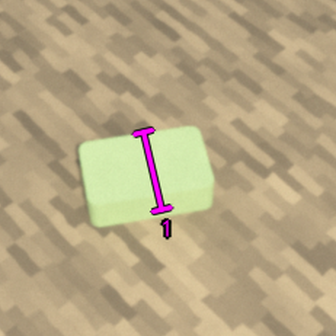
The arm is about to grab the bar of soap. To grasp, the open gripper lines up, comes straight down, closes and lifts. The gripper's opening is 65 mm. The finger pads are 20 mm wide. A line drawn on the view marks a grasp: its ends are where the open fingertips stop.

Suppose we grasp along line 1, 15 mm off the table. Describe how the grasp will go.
It's held firmly, and lifts cleanly.
